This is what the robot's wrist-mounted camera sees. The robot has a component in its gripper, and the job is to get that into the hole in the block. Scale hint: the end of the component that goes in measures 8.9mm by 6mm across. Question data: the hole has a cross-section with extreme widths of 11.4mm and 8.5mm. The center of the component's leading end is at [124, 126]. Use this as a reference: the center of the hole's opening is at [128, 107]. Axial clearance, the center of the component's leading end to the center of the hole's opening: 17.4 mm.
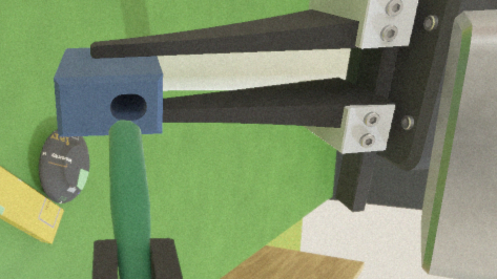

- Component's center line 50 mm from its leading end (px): [132, 242]
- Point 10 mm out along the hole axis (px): [129, 117]
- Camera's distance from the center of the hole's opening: 16.4 cm
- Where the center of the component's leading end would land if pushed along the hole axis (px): [123, 107]
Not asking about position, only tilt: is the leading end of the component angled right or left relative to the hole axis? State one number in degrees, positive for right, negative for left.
0
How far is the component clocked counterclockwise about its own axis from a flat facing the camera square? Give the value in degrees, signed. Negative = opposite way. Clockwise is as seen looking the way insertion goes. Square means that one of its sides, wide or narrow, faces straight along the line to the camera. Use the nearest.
-9
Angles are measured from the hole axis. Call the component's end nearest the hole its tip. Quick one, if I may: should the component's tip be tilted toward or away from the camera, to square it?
Away
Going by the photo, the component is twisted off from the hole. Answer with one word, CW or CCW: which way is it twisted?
CW
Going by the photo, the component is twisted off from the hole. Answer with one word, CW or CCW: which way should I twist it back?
CCW
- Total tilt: 8 degrees
